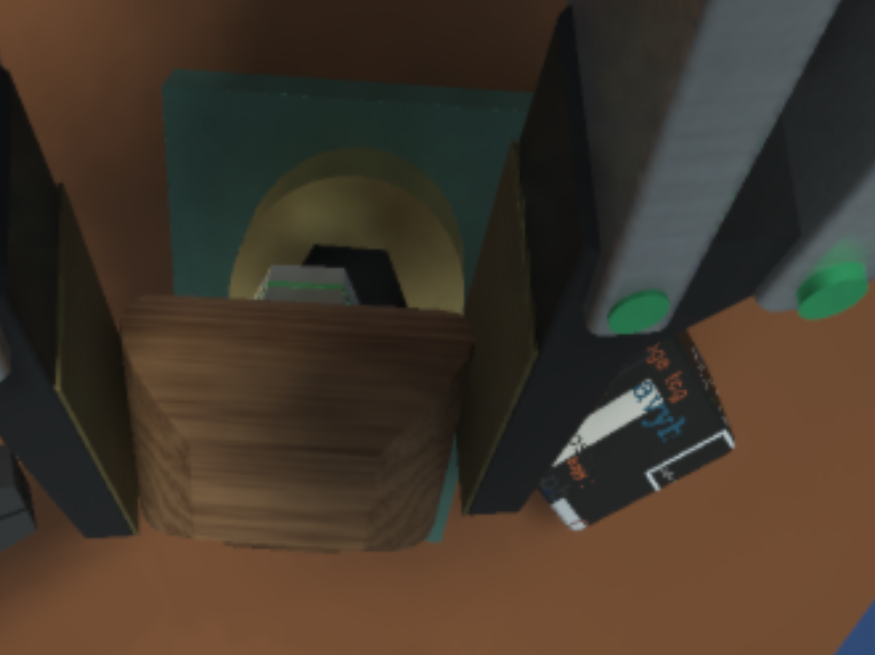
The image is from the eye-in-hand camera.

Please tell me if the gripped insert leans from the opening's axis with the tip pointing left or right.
Left

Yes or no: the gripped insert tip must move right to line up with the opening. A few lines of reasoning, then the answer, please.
Tip at [304, 327], opening at [343, 312]
Gap along the axis ≈ 6.3 mm
Pushed straight in, it lands at [309, 309]
Its miss has a component of 34.4 px left
Scale that way ≈ 5.95 px/mm
Offset = 34.4 / 5.95 = 5.8 mm
So: Yes

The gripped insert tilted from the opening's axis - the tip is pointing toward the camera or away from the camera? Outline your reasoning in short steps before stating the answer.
Tip at [304, 327]
30 mm back along its center line: [291, 423]
If it were straight, that would be at [280, 430]
The difference has a component of 8.9 px toward the camera
At about 6.48 px/mm, that's 8.9 / 6.48 = 1.4 mm
Its back end leans asin(1.4 / 30) = 3° that way, so its tip points away from the camera
So: Away

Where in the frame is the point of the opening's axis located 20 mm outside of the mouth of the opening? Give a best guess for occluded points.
[332, 374]
